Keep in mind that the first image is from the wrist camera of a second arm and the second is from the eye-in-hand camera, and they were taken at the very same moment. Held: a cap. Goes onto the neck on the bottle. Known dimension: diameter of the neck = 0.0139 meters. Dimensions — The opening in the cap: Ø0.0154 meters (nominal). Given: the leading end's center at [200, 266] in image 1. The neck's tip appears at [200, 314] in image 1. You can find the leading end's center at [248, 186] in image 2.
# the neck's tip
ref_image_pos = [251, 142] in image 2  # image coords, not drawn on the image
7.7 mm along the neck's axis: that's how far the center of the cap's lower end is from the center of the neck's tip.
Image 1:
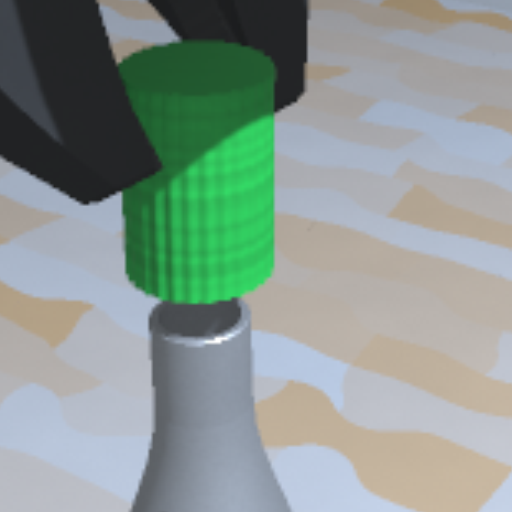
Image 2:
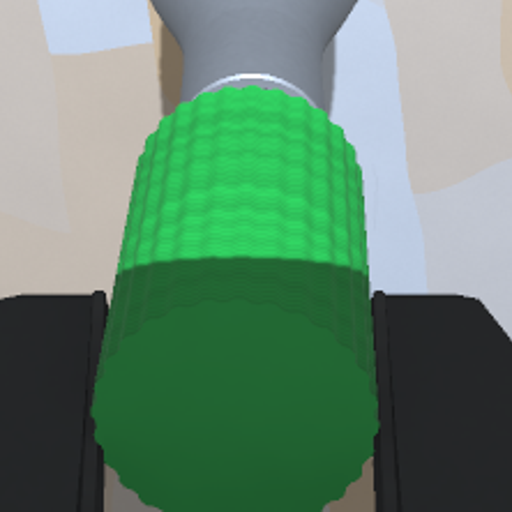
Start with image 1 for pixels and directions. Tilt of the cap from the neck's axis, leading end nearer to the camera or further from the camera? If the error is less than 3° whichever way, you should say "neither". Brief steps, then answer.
If it were straight, the cap would be seen about 60° from end-on
It's seen about 61° from end-on
Its tail end leans 61 - 60 = 1° further from the camera, so its leading end points nearer to the camera
So: neither
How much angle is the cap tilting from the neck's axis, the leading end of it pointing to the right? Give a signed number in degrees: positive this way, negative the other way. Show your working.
Leading end at [200, 266]
20 mm back along its center line: [197, 130]
If it were straight, that would be at [194, 131]
The difference has a component of 3.0 px to the right
At about 7.83 px/mm, that's 3.0 / 7.83 = 0.4 mm
Its tail end leans asin(0.4 / 20) = 1° that way, so its leading end points to the left
So: -1
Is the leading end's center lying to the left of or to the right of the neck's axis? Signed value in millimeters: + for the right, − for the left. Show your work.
Leading end at [200, 266], neck at [200, 314]
Gap along the axis ≈ 7.7 mm
Pushed straight on, it lands at [202, 314]
Its miss has a component of 2.7 px to the right
Scale that way ≈ 7.38 px/mm
Offset = 2.7 / 7.38 = 0.4 mm
So: 0.4
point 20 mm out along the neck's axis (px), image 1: [194, 184]
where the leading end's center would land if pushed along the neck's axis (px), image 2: [249, 139]
